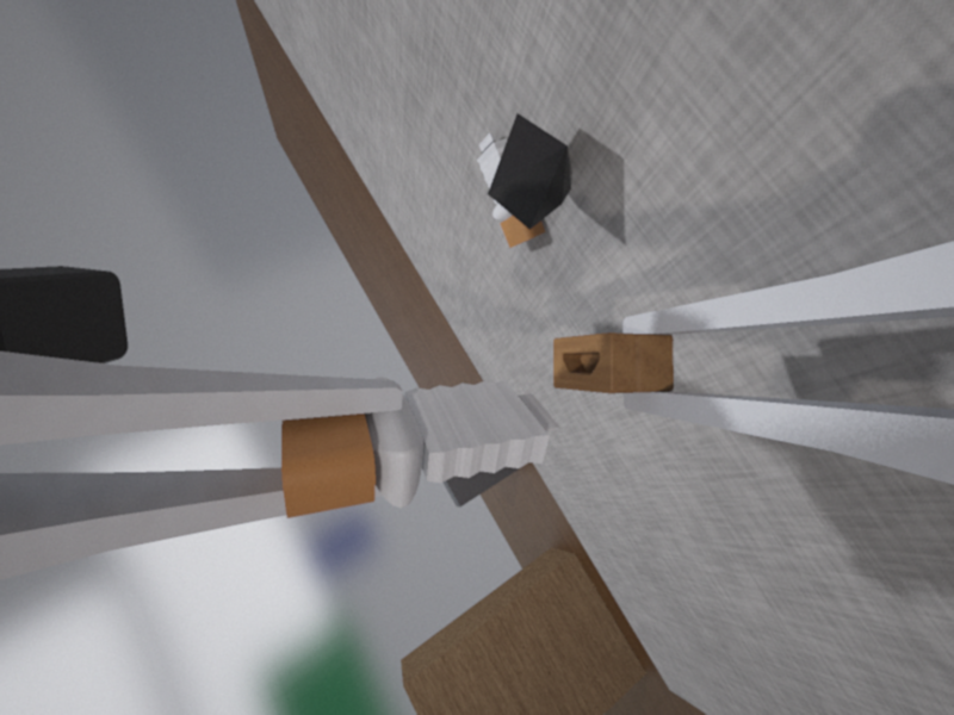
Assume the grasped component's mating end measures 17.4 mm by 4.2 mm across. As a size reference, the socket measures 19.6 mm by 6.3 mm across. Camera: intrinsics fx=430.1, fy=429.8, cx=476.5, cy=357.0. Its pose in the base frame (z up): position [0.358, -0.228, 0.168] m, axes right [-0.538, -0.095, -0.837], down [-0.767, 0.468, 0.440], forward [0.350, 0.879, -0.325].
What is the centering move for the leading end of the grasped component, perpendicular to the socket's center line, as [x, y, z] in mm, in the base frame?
[11.8, -7.2, -6.8]

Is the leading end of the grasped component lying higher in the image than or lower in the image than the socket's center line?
Lower

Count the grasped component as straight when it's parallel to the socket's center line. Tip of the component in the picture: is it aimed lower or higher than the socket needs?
higher

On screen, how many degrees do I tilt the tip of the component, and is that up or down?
4°, down

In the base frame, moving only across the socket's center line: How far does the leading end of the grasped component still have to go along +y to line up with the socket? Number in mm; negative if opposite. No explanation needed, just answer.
-7

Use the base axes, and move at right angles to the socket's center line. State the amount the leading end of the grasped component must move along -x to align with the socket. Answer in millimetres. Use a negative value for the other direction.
-12

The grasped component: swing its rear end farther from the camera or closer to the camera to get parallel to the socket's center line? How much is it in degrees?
0 degrees

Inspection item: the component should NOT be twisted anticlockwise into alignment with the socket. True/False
False

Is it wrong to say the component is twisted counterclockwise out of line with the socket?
Yes
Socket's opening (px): [578, 363]
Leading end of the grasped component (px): [544, 415]
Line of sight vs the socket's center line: 55 degrees
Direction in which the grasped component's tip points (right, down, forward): [0.93, -0.07, 0.37]
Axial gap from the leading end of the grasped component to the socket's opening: 12 mm
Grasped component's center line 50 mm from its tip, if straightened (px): [371, 424]
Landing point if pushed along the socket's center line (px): [578, 413]
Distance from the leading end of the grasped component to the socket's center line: 15 mm
